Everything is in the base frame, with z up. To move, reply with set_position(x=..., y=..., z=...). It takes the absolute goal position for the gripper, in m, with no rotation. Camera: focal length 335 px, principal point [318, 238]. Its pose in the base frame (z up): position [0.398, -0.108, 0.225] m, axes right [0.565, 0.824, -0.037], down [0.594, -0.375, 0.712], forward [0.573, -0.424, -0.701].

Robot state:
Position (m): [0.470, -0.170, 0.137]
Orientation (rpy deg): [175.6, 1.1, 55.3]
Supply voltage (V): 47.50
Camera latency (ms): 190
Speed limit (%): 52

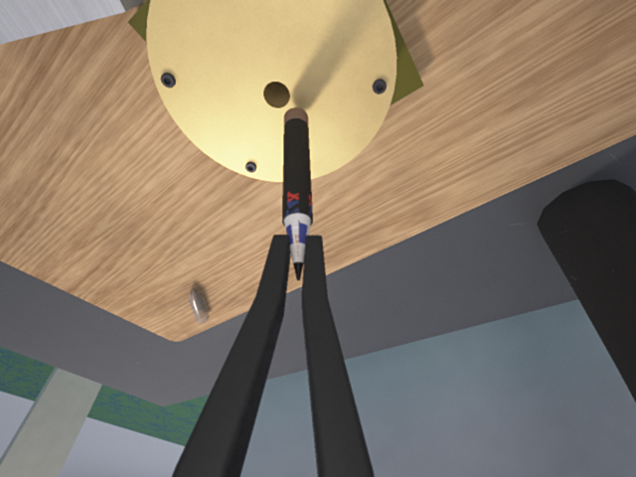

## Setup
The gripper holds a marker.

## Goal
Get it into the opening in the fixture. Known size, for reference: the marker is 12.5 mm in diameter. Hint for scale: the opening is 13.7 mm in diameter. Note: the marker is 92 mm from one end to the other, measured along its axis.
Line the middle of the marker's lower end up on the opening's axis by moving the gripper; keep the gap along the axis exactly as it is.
set_position(x=0.458, y=-0.174, z=0.137)

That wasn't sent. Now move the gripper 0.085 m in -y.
set_position(x=0.470, y=-0.255, z=0.137)
